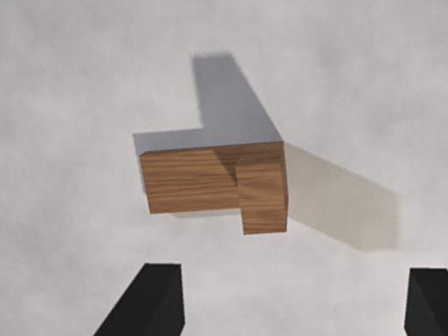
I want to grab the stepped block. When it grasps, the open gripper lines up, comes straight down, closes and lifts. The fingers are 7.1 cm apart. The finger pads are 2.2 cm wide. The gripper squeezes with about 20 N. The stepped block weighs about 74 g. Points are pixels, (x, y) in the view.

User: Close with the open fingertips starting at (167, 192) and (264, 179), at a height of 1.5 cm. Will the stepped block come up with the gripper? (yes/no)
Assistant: no
